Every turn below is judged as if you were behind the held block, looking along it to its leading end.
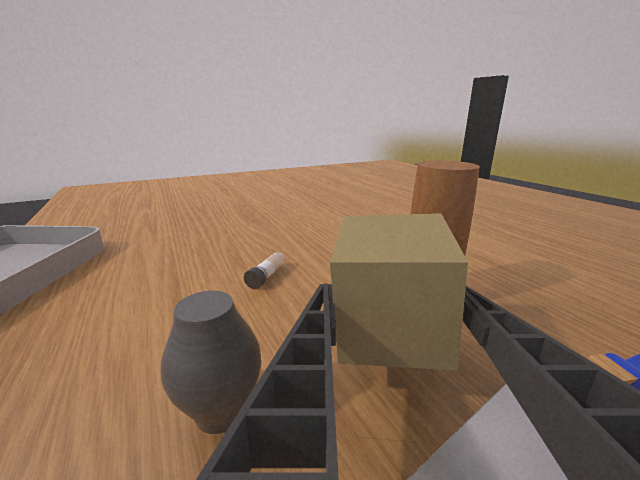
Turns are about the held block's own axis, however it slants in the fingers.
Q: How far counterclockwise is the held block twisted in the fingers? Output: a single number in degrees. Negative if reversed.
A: 5
